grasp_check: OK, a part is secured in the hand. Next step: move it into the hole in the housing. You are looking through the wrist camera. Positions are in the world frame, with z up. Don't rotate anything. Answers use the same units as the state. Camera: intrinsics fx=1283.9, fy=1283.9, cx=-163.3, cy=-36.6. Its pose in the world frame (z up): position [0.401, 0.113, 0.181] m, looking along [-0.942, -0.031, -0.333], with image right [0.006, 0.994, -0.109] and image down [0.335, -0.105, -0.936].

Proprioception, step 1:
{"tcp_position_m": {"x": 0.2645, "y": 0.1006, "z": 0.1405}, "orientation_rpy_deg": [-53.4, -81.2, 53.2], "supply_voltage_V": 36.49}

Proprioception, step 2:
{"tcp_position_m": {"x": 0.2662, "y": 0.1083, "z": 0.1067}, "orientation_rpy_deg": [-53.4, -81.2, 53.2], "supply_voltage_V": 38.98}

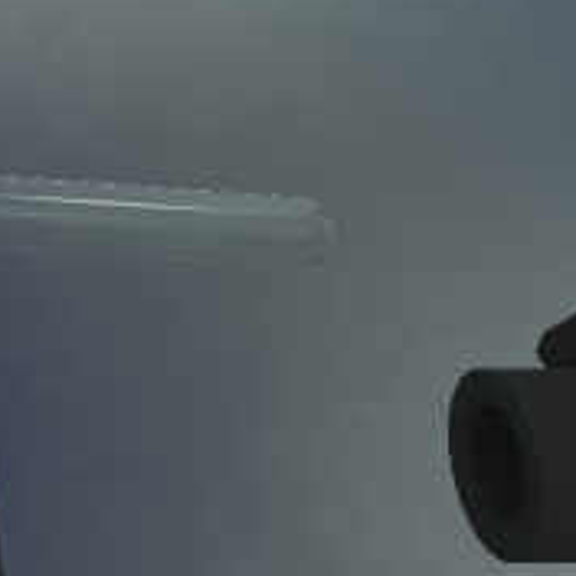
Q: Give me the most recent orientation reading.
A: [-53.4, -81.2, 53.2]
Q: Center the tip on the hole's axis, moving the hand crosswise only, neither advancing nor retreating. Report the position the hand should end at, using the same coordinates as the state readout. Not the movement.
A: {"x": 0.3004, "y": 0.1080, "z": 0.1039}
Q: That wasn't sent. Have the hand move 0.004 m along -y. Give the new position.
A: {"x": 0.2662, "y": 0.1043, "z": 0.1067}
